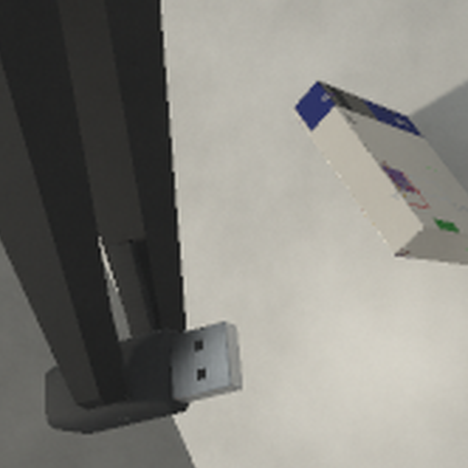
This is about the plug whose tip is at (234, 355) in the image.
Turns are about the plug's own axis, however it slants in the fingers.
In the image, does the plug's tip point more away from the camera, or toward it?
Toward

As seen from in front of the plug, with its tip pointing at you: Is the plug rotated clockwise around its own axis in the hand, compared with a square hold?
Yes

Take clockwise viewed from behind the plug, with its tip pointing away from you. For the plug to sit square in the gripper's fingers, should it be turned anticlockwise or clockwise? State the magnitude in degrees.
18° clockwise

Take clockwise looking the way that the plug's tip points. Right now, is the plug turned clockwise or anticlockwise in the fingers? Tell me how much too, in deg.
18° anticlockwise

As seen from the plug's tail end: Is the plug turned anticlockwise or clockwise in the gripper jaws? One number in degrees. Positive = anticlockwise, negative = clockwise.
18
